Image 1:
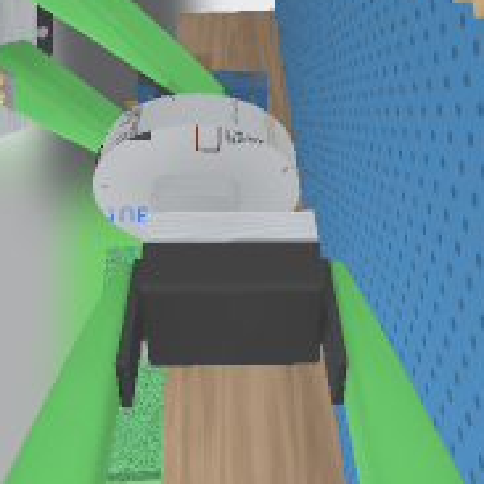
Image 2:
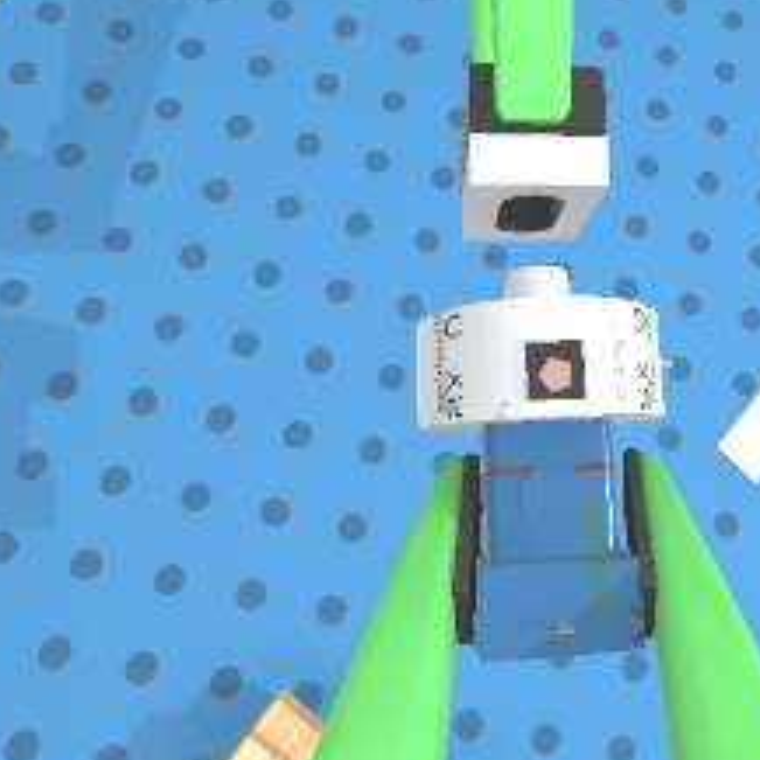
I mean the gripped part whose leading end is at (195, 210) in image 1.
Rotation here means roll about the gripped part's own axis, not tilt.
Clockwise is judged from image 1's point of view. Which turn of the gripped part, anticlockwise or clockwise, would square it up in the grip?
Clockwise

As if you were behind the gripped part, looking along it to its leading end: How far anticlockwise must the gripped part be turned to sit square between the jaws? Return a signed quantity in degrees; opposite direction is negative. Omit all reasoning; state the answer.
6

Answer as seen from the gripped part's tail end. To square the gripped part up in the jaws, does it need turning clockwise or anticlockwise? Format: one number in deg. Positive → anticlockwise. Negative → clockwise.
6
